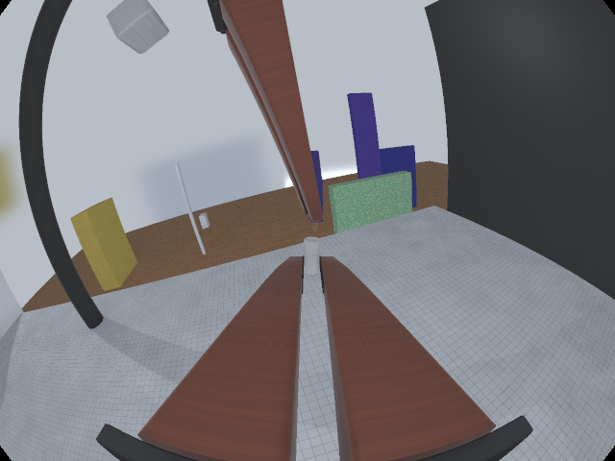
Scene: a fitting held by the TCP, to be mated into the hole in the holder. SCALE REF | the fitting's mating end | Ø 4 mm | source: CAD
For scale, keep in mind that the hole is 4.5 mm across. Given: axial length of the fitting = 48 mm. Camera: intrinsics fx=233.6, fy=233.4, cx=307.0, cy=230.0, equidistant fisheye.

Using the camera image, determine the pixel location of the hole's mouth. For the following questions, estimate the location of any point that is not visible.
(312, 239)

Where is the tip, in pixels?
(315, 230)

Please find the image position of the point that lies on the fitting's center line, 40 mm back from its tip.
(314, 163)

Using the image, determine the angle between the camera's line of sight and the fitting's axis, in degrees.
70°

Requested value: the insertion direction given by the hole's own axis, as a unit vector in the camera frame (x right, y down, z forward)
[-0.03, 0.93, 0.36]

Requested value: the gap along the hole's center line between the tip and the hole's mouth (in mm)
6.0 mm

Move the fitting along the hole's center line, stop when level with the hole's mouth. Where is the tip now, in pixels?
(315, 239)

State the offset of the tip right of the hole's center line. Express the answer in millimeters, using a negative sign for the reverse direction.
1.8

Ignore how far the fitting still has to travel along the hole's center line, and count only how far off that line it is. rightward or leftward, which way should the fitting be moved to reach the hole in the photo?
leftward

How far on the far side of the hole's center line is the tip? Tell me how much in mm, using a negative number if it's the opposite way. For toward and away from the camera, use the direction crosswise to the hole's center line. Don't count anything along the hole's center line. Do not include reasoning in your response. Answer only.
1.0
